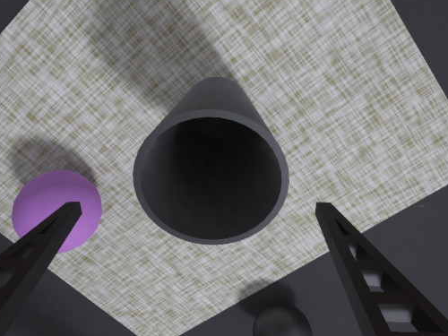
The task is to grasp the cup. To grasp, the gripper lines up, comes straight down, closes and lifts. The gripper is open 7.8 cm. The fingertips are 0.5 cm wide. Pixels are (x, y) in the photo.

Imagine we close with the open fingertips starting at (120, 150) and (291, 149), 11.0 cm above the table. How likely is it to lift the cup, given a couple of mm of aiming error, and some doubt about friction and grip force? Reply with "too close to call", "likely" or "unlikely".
too close to call
